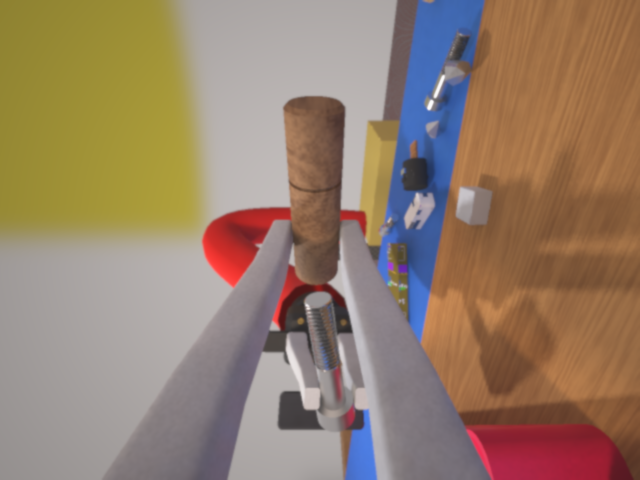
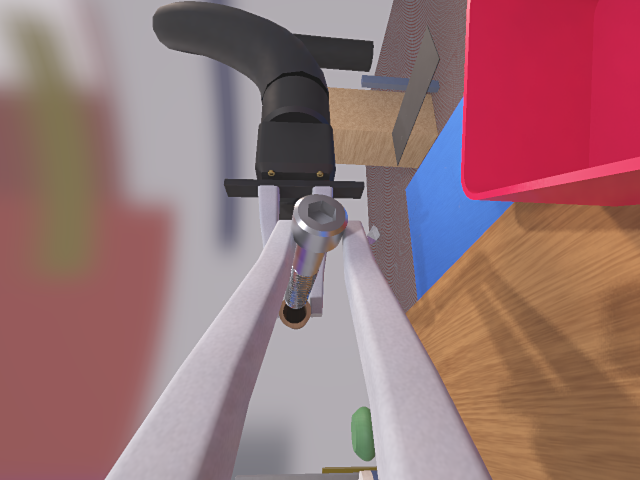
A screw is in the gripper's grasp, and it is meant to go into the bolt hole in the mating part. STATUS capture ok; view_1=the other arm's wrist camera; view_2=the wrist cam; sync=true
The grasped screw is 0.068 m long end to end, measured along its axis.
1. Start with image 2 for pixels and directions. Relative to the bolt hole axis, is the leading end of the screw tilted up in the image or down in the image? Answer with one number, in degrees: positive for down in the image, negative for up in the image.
18
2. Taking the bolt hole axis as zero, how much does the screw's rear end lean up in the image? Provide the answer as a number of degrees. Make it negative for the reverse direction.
18
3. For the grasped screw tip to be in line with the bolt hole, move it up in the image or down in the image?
Down
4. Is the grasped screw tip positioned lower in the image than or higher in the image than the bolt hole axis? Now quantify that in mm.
Higher, 6 mm
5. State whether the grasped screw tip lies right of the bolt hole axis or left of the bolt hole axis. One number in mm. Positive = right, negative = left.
0
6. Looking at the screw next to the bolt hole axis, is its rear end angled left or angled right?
Right
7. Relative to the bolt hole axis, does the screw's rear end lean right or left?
Right
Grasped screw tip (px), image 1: [317, 298]
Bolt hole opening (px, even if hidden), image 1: [316, 268]
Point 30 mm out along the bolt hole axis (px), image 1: [317, 314]
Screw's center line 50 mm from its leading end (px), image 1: [332, 388]
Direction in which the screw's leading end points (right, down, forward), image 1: [-0.13, -0.94, -0.33]
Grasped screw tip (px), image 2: [295, 298]
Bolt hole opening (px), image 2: [295, 311]
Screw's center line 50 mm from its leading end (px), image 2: [312, 242]
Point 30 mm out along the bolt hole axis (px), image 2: [294, 306]
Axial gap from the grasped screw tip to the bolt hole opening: 12 mm
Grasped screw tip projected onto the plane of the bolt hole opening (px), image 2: [296, 300]
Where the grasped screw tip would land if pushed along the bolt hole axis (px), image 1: [317, 278]
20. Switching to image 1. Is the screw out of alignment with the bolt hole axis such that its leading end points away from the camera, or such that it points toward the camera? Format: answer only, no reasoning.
Away
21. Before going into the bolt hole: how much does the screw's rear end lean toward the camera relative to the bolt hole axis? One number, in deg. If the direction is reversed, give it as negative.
19
